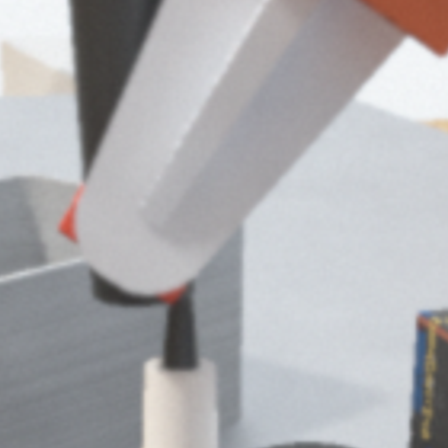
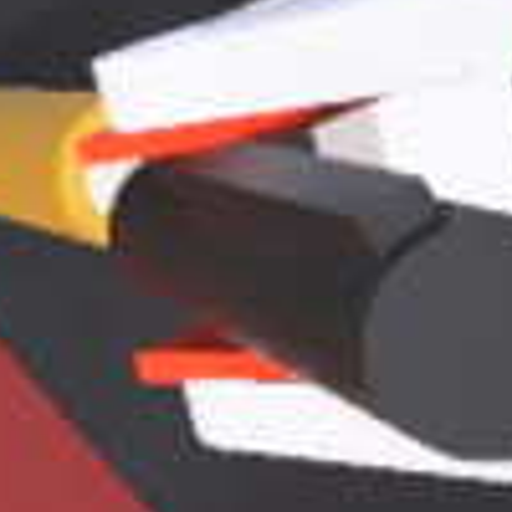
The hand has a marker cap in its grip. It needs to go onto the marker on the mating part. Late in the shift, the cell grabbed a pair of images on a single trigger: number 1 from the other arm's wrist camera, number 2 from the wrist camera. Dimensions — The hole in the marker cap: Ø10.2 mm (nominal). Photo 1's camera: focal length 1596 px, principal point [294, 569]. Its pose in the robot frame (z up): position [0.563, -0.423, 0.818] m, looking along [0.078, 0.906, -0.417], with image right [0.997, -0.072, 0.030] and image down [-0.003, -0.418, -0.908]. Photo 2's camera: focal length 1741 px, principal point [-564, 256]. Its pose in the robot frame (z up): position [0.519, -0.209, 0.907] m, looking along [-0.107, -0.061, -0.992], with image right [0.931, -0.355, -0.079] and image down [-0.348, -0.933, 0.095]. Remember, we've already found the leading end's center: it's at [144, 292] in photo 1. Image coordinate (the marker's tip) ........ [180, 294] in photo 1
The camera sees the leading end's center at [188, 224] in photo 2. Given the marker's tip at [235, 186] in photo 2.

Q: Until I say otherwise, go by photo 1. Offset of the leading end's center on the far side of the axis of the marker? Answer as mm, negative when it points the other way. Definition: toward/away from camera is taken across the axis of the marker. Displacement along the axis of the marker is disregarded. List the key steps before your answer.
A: Photo 1: leading end at [144, 292], marker at [180, 294]
Photo 2: leading end at [188, 224], marker at [235, 186]
Let g be the gap along the axis, d the offset away from photo 1's camera, and s the offset to the right in photo 1
s ≈ -4.4 mm
In photo 1 it looks 0.1 mm out along the axis: 0.97 g + 0.26 d = 0.1
In photo 2 it looks 3.4 mm across the axis (down is positive): -0.87 d - 0.49 s = 3.4
Solving: g = 0.5 mm, d = -1.4 mm
So: -1.4
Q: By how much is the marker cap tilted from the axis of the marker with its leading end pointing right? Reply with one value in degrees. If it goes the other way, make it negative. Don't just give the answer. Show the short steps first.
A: Leading end at [144, 292]
30 mm back along its center line: [126, 28]
If it were straight, that would be at [141, 28]
The difference has a component of 15.3 px left
At about 9.06 px/mm, that's 15.3 / 9.06 = 1.7 mm
Its tail end leans asin(1.7 / 30) = 3° that way, so its leading end points right
So: +3
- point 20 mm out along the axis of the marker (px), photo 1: [180, 123]
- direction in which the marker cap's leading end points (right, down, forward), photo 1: [0.02, 0.90, 0.44]
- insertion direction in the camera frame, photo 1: [-0.03, 0.91, 0.42]
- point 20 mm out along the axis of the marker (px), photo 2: [349, 203]
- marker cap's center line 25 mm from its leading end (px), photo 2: [307, 269]
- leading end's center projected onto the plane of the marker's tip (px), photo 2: [186, 224]
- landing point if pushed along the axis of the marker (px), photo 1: [144, 297]
